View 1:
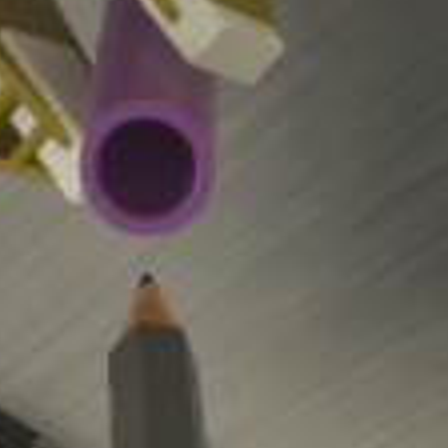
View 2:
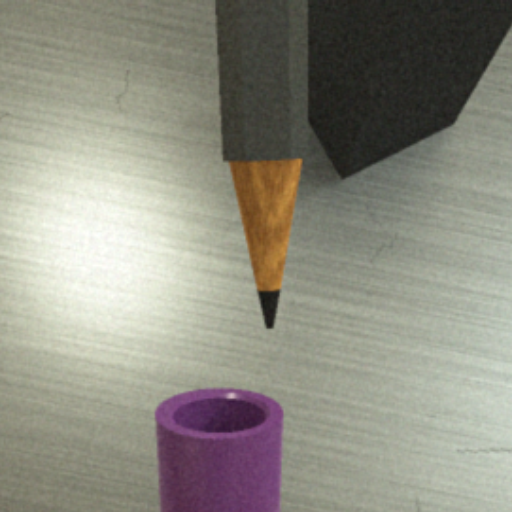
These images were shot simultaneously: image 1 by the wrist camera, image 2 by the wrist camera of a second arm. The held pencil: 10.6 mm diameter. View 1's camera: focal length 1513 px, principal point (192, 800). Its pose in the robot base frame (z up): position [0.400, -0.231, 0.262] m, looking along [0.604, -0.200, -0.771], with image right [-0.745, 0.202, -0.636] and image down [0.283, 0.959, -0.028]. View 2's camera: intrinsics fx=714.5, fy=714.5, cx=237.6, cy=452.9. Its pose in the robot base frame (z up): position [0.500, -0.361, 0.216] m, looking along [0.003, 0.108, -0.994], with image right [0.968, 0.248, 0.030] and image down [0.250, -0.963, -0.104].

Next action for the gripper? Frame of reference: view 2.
Swing the held pencil's rear end 3° right and 3° closer to the camera, pivoting on its leading end. Shift the held pencil 6.7 mm left and 6.6 mm closer to the camera. Then guide it straight in.
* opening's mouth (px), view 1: (146, 170)
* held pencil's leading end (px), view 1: (146, 276)
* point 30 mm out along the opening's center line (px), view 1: (137, 280)
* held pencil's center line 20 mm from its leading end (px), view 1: (152, 356)
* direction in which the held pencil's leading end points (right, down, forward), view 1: [-0.06, -0.70, 0.71]
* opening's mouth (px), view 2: (219, 411)
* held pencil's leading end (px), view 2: (269, 327)
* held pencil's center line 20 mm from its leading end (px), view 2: (265, 169)
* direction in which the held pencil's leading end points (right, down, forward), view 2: [0.04, 0.92, 0.40]
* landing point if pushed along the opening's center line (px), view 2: (268, 393)
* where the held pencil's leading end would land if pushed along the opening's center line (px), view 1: (148, 243)
